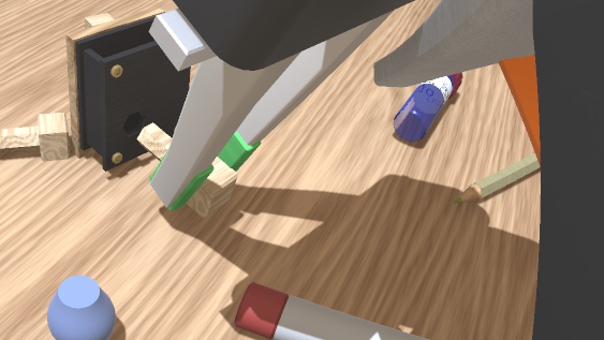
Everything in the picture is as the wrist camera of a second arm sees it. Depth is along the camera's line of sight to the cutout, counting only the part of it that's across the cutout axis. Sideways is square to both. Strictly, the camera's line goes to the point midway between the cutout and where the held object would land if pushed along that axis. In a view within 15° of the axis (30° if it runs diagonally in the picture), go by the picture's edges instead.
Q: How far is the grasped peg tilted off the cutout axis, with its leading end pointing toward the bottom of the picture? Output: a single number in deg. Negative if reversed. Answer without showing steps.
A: -1
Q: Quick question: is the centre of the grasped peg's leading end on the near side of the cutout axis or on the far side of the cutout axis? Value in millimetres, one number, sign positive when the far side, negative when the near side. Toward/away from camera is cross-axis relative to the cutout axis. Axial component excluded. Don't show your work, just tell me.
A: 0
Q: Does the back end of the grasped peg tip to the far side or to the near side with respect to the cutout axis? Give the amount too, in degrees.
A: 11 degrees to the far side
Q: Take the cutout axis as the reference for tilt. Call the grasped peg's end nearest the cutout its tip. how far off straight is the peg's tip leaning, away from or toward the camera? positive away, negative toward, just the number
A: -11°
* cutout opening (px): (134, 123)
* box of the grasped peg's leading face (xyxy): [137, 123, 155, 143]
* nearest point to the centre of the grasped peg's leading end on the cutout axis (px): (147, 133)
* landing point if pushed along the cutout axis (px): (134, 123)
